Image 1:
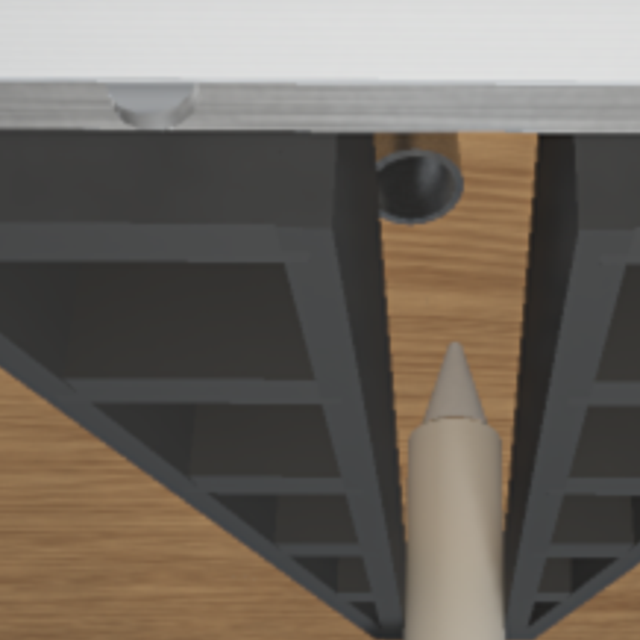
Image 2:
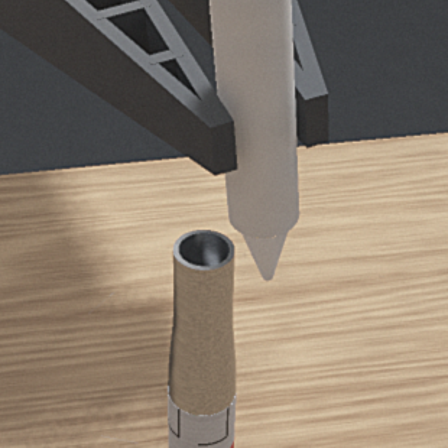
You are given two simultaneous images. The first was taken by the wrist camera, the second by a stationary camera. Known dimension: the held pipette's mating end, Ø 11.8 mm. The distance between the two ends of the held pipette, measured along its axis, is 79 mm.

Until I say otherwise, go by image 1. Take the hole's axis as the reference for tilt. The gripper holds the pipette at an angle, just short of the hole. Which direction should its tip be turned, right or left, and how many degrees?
Left, 6 degrees
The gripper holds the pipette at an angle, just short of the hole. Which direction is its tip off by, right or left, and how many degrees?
Right, 6 degrees
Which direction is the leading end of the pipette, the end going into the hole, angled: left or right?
right
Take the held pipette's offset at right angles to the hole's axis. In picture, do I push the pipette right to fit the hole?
No
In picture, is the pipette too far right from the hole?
Yes
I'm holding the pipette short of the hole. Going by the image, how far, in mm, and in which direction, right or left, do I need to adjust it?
4 mm, left
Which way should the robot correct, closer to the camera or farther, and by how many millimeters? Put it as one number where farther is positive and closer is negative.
-25 mm
